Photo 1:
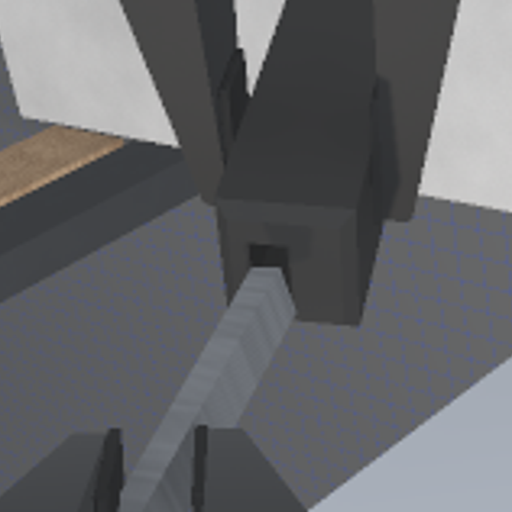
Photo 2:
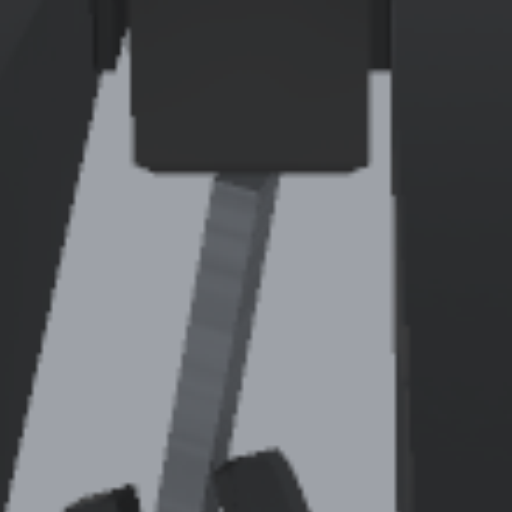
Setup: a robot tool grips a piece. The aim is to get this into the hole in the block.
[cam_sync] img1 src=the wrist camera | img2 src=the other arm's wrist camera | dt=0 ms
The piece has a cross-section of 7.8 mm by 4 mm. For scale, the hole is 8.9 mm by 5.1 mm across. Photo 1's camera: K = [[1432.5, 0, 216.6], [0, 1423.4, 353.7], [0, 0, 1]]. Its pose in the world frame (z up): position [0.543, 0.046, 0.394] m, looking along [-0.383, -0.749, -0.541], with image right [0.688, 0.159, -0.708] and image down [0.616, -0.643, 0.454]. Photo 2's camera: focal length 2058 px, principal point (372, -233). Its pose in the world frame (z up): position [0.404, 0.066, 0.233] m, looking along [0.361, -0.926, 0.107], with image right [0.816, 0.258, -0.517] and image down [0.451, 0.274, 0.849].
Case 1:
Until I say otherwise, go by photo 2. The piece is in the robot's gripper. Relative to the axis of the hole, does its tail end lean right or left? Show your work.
Tip at (249, 165)
30 mm back along its center line: (195, 469)
If it were straight, that would be at (255, 476)
The difference has a component of 60.3 px left
At about 11.51 px/mm, that's 60.3 / 11.51 = 5.2 mm
Its tail end leans asin(5.2 / 30) = 10° that way, so its tip points right
Answer: Left

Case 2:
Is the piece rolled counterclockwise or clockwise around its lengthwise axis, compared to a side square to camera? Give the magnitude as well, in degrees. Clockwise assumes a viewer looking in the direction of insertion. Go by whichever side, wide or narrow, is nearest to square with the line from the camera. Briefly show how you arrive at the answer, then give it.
Across its tip, its midline runs from (226, 159) to (272, 171)
Square to the camera, that would run from (225, 161) to (273, 169)
So it's rolled about 12° counterclockwise
Answer: Counterclockwise, 12 degrees

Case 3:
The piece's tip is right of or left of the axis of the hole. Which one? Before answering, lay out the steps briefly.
Tip at (249, 165), hole at (231, 126)
Gap along the axis ≈ 3.5 mm
Pushed straight in, it lands at (248, 127)
Its miss has a component of 17.1 px right
Scale that way ≈ 12.15 px/mm
Offset = 17.1 / 12.15 = 1.4 mm
Answer: Right

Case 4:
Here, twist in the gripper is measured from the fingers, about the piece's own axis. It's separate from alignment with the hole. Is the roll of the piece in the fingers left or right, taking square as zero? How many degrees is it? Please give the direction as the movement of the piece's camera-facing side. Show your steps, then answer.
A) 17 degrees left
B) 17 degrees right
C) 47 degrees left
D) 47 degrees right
Across its tip, its midline runs from (226, 159) to (272, 171)
Square in the fingers, that would run from (225, 162) to (273, 168)
So it's rolled about 17° left
Answer: A

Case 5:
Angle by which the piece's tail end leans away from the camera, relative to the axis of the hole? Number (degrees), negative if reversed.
2

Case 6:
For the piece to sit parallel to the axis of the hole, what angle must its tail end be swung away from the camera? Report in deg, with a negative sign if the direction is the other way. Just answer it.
-2

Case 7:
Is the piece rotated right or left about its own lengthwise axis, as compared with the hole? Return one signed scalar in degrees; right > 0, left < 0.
-13
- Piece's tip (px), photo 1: (274, 289)
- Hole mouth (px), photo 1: (269, 272)
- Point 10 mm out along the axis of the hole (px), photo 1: (252, 325)
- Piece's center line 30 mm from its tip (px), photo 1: (178, 460)
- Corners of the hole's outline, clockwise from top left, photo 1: (247, 245), (286, 248), (290, 298), (252, 294)
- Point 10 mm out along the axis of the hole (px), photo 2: (233, 234)
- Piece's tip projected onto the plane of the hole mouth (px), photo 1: (279, 271)
